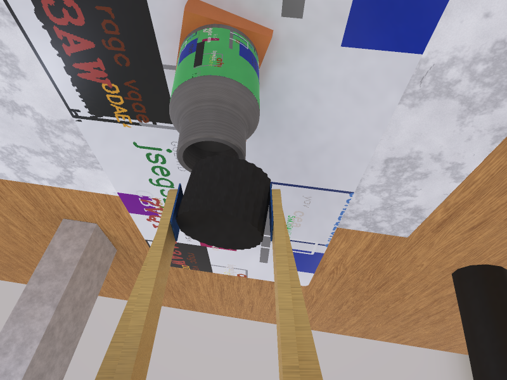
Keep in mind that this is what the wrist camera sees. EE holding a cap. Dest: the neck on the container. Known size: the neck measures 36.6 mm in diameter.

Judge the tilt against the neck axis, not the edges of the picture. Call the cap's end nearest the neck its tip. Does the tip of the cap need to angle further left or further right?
Further left
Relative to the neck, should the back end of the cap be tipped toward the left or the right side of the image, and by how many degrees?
Toward the right side, 10 degrees
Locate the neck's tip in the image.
(211, 159)
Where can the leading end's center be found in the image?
(231, 180)
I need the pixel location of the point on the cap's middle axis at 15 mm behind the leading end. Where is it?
(225, 206)
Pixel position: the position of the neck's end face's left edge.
(177, 157)
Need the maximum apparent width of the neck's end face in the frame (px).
67
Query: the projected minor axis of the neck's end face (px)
40
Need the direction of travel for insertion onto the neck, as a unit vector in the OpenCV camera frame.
[0.00, -0.85, 0.53]
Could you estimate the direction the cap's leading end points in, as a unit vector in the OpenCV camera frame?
[0.17, -0.84, 0.52]
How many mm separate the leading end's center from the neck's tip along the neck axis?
14 mm
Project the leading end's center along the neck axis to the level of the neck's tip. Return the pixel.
(232, 159)
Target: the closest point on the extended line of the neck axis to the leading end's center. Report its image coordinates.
(209, 180)
